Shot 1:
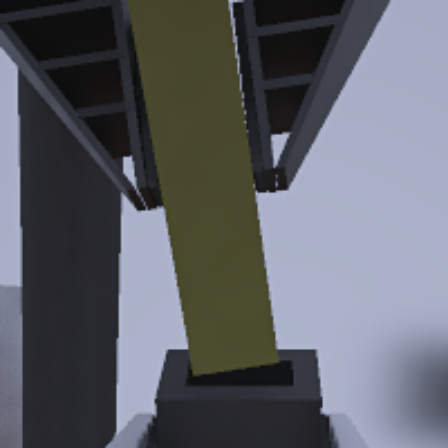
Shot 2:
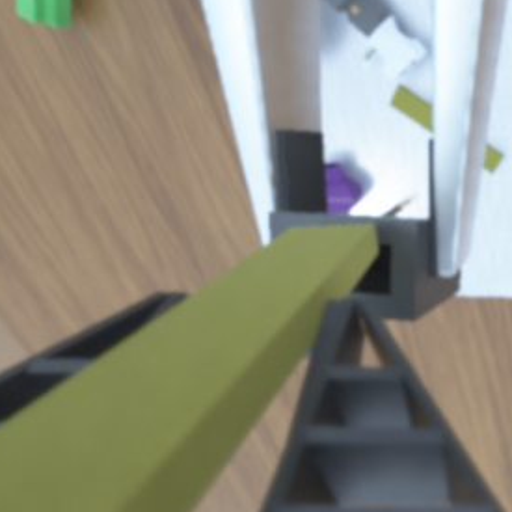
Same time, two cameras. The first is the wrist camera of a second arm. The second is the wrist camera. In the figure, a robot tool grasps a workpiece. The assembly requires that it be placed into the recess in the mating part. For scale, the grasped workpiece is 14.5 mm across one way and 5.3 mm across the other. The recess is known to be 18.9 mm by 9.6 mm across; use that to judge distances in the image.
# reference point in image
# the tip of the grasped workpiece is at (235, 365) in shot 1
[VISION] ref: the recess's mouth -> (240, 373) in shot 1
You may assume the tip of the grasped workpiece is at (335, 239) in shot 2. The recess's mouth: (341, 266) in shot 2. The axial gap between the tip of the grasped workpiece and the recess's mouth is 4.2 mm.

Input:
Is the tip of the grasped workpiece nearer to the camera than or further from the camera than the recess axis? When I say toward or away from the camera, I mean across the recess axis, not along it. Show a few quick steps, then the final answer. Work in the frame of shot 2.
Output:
Shot 2: leading end at (335, 239), recess at (341, 266)
Shot 1: leading end at (235, 365), recess at (240, 373)
Let g be the gap along the axis, d the offset away from shot 2's camera, and s the offset downward in shot 2
s ≈ -5.0 mm
In shot 2 it looks 0.0 mm out along the axis: 0.4 g + 0.91 d + 0.05 s = 0.0
In shot 1 it looks 1.3 mm out along the axis: 0.88 g + 0.08 d + 0.46 s = 1.3
Solving: g = 4.2 mm, d = -1.6 mm
So: Nearer

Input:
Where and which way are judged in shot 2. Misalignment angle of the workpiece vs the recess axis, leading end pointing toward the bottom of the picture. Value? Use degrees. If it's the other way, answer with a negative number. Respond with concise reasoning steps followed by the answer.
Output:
Leading end at (335, 239)
50 mm back along its center line: (182, 385)
If it were straight, that would be at (86, 261)
The difference has a component of 138.7 px toward the bottom of the picture
At about 11.31 px/mm, that's 138.7 / 11.31 = 12.3 mm
Its back end leans asin(12.3 / 50) = 14° that way, so its leading end points toward the top of the picture
So: -14

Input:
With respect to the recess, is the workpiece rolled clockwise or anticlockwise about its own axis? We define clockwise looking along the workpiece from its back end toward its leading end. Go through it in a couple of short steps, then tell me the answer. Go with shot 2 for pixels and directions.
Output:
Across its leading end, its midline runs from (332, 225) to (337, 254)
Matched to the recess, that would run from (334, 225) to (336, 254)
So it's rolled about 6° anticlockwise
So: Anticlockwise

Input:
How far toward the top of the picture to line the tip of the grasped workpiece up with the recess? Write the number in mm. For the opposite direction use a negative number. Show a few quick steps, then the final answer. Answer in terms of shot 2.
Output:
Leading end at (335, 239), recess at (341, 266)
Gap along the axis ≈ 4.2 mm
Pushed straight in, it lands at (345, 239)
Its miss has a component of 27.1 px toward the top of the picture
Scale that way ≈ 5.39 px/mm
Offset = 27.1 / 5.39 = 5.0 mm
So: -5.0

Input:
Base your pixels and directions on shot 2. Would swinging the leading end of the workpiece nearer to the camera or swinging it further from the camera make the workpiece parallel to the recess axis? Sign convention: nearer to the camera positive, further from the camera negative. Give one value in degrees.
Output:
5

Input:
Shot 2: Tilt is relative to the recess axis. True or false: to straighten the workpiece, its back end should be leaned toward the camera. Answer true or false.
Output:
false

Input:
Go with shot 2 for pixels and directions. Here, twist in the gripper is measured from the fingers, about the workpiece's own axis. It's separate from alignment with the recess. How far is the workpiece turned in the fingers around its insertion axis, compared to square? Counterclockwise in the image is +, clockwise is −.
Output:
6°

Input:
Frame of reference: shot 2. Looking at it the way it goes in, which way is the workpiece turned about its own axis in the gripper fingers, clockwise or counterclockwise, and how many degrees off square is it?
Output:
6° counterclockwise

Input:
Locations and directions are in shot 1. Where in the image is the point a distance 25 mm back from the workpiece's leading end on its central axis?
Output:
(212, 215)

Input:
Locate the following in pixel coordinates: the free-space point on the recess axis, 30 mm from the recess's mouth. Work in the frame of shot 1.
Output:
(236, 206)

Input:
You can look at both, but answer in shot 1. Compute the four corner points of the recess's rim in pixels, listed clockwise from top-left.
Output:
(189, 361), (292, 361), (293, 386), (185, 386)

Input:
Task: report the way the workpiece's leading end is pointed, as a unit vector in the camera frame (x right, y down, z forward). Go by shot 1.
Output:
[0.14, 0.94, 0.32]

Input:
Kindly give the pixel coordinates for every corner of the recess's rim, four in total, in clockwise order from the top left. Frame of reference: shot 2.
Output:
(292, 237), (391, 244), (390, 295), (293, 288)

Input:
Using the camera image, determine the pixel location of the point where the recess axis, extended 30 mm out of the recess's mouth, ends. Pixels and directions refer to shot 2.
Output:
(247, 286)

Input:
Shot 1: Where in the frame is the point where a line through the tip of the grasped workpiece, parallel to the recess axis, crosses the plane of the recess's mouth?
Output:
(236, 387)
